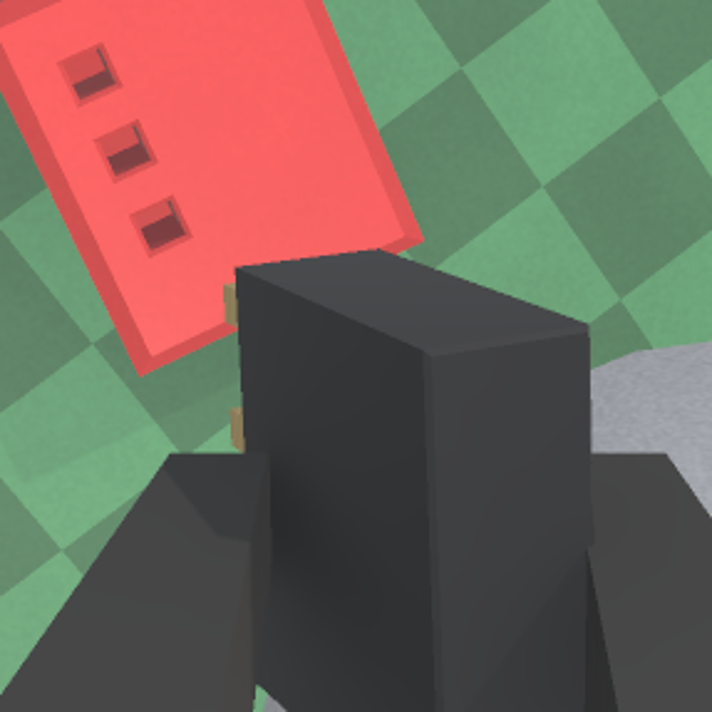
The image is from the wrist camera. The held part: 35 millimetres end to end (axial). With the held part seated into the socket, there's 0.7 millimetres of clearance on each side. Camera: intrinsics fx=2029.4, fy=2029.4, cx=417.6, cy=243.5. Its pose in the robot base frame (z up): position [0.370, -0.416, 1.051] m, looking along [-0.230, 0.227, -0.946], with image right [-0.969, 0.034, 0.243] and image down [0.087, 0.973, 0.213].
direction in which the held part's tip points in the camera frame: [-0.45, -0.15, 0.88]
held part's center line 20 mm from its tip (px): (385, 509)
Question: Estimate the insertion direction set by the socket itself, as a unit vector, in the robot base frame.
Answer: [0.00, 0.00, -1.00]
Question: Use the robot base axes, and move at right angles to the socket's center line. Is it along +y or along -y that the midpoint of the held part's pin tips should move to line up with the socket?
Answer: -y
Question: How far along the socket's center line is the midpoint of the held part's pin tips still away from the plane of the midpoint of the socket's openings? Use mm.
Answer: Unclear when looking along the axis: about 53 to 73 mm. A side view would help.
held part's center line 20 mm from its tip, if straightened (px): (309, 534)
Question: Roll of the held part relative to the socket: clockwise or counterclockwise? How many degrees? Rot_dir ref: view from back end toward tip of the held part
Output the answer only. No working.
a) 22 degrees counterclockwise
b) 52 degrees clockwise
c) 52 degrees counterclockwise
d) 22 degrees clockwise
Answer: d
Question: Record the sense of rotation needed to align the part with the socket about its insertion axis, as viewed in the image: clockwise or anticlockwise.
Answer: anticlockwise
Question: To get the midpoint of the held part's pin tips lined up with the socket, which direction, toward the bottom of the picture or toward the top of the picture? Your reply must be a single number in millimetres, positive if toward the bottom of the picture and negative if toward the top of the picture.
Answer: -6
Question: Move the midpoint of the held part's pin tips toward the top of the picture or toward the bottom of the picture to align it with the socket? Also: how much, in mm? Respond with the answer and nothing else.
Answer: up, 6 mm
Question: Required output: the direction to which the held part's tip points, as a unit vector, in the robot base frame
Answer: [0.22, 0.04, -0.98]
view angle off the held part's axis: 26 degrees
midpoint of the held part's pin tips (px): (248, 424)
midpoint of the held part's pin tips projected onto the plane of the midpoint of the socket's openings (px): (131, 212)
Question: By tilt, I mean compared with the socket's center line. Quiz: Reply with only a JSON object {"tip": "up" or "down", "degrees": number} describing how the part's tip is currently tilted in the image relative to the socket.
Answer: {"tip": "down", "degrees": 3}
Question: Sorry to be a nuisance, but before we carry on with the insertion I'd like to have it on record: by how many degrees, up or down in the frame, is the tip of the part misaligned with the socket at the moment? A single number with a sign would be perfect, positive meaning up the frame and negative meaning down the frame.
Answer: -3°
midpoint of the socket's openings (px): (125, 151)
